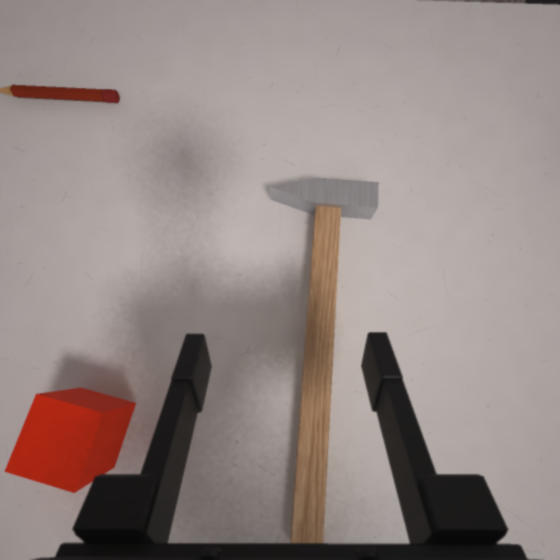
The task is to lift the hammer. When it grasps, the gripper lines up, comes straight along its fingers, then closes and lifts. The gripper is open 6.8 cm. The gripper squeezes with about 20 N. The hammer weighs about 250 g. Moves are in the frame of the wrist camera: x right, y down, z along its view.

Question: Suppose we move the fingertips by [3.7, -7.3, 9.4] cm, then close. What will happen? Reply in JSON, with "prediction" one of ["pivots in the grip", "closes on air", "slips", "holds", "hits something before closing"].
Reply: {"prediction": "holds"}

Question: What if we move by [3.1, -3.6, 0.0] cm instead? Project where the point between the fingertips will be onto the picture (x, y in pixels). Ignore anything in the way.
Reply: [357, 268]

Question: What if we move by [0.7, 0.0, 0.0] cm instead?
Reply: [301, 350]
